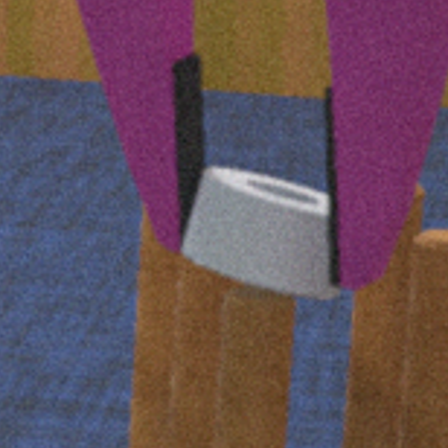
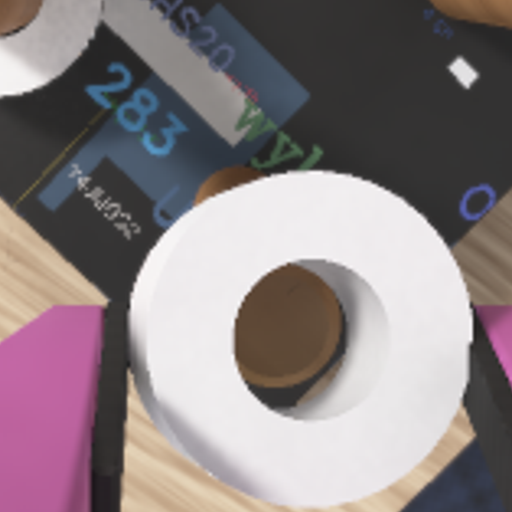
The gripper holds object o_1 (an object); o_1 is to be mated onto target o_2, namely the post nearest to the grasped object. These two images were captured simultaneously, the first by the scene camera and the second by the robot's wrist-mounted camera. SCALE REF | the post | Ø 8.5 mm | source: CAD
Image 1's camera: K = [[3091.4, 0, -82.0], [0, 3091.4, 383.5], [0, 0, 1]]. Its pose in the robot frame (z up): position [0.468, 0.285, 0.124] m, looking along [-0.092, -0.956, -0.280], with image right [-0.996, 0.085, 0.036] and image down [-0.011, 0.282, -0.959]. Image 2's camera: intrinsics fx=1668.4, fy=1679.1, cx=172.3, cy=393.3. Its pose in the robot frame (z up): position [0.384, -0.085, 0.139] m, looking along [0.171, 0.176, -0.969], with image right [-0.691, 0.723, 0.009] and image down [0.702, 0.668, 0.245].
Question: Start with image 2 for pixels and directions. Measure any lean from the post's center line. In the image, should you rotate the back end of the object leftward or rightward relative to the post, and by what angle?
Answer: Leftward, 8°
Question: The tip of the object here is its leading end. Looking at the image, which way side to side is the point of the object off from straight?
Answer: Left
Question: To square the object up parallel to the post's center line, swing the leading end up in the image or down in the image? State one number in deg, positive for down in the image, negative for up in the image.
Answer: -11
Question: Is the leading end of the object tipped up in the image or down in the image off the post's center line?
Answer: Down
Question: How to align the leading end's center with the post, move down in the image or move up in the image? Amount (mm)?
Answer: 0.1 mm up
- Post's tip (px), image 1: [260, 292]
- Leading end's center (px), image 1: [259, 273]
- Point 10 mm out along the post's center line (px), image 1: [266, 209]
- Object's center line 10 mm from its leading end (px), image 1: [284, 192]
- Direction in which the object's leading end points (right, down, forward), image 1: [-0.26, 0.94, 0.22]
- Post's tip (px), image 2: [276, 326]
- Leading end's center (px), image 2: [276, 335]
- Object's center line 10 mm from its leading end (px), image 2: [312, 340]
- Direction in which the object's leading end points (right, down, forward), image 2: [-0.14, -0.06, 0.99]
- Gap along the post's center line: 2.3 mm
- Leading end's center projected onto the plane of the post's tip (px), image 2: [273, 328]
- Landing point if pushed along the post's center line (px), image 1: [258, 292]
